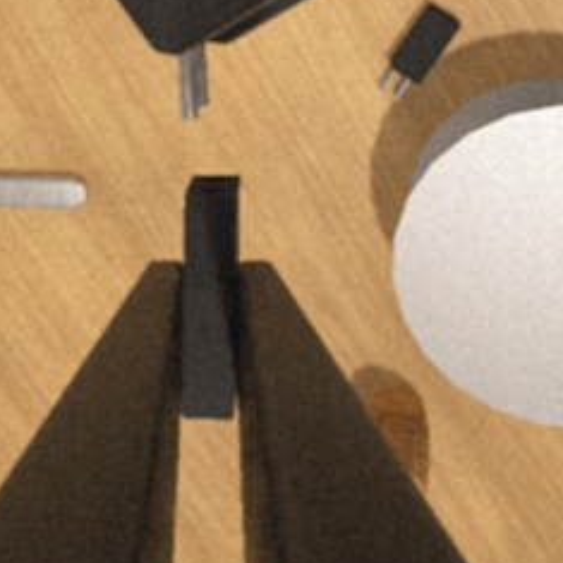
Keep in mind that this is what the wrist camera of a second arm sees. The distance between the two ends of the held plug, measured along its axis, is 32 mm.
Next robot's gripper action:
Tilt the held plug's rear end 4° to the right and 7° away from the viewer, pivoting on its tip. Twist it 9° anticlockwise, as seen from its rear end. Move the held plug 2.1 mm to the right. Then slide it straight in.

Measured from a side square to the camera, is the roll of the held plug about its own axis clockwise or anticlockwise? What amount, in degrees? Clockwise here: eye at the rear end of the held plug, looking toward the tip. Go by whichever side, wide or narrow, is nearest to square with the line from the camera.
Clockwise, 15°

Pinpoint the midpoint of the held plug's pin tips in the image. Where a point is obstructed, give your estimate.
(195, 111)

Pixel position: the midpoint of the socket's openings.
(213, 184)

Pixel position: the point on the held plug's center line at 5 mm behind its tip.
(193, 68)

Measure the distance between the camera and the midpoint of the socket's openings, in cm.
11.4 cm

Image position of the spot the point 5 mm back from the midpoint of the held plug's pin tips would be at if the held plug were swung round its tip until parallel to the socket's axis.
(196, 67)

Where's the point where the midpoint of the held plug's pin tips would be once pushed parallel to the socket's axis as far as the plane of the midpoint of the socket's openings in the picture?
(195, 183)

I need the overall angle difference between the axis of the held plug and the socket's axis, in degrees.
8°
